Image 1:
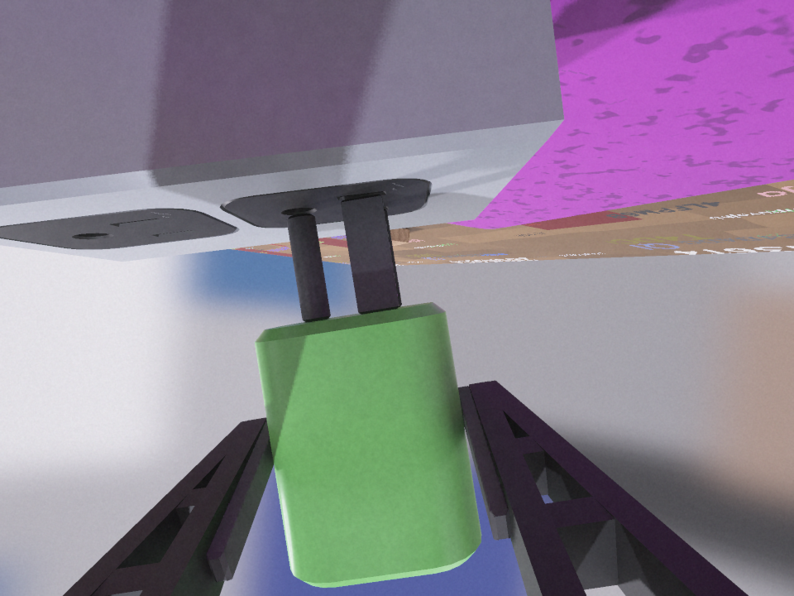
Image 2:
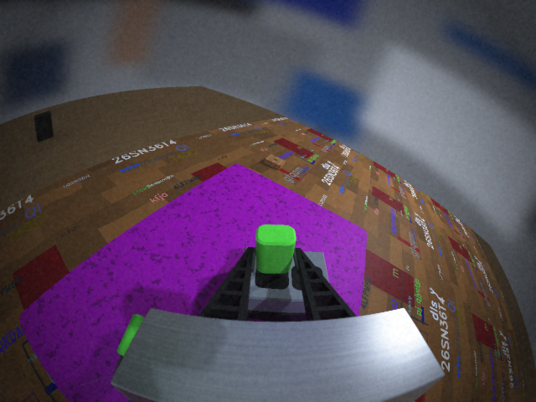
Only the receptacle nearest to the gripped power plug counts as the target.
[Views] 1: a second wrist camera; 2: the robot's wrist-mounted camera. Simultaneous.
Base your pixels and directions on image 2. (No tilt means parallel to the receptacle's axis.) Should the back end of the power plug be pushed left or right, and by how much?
Right, 2°
